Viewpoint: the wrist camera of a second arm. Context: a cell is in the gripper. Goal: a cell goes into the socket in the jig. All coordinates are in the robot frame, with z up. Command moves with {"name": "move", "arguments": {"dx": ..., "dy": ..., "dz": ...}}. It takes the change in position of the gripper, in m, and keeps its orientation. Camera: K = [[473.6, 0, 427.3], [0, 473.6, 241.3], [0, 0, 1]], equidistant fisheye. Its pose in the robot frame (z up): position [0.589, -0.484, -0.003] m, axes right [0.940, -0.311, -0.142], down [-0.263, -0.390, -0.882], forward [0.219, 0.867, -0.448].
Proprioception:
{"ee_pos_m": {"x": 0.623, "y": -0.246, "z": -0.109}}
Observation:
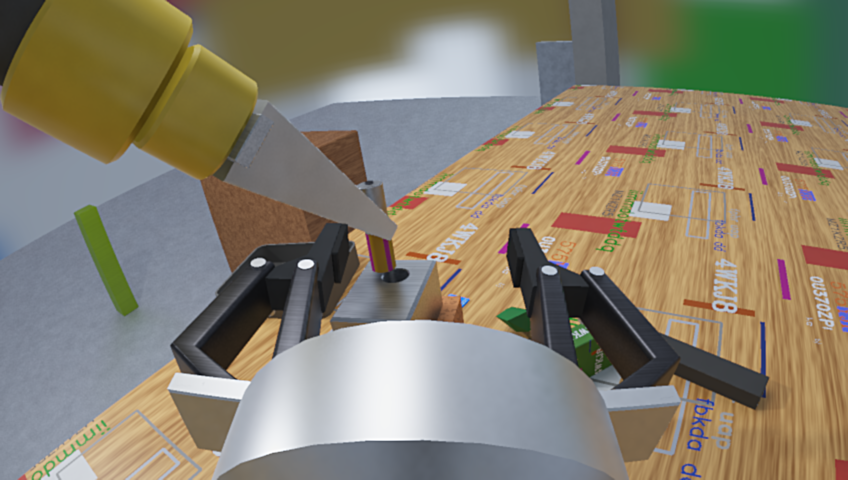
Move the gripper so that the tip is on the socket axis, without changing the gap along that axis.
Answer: {"name": "move", "arguments": {"dx": 0.005, "dy": -0.006, "dz": 0.000}}
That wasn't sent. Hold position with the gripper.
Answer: {"name": "move", "arguments": {"dx": 0.000, "dy": 0.000, "dz": 0.000}}
